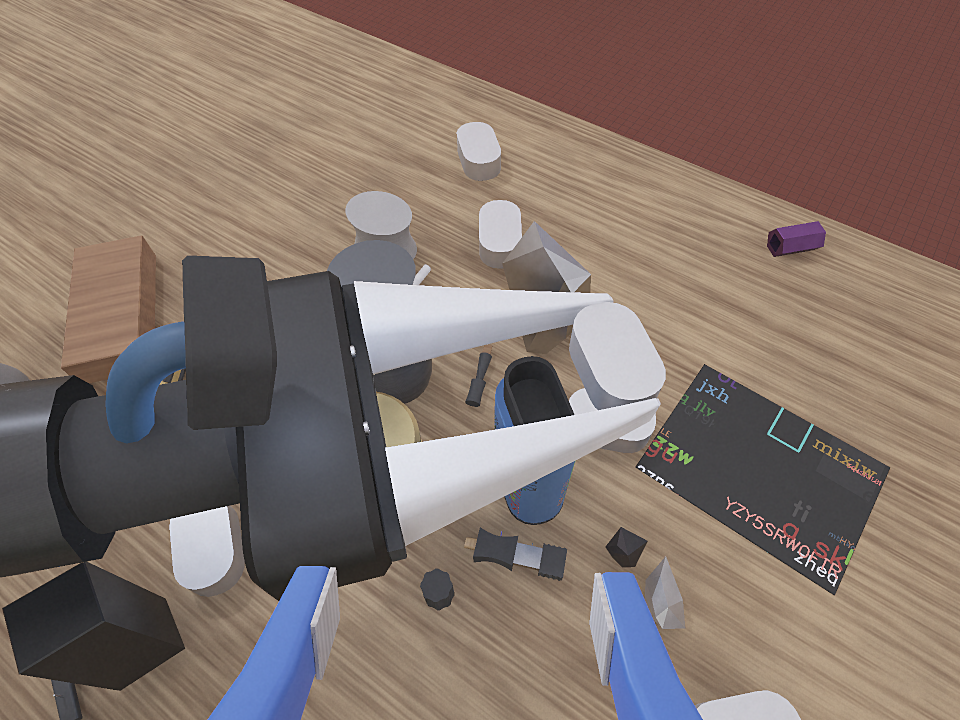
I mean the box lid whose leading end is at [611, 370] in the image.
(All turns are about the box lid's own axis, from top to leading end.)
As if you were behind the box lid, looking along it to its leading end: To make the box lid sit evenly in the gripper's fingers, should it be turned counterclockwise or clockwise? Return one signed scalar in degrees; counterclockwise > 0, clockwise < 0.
-2

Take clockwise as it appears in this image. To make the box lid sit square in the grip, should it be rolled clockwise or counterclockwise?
clockwise

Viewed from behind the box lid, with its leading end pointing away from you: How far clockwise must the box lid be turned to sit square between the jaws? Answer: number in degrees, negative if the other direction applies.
2
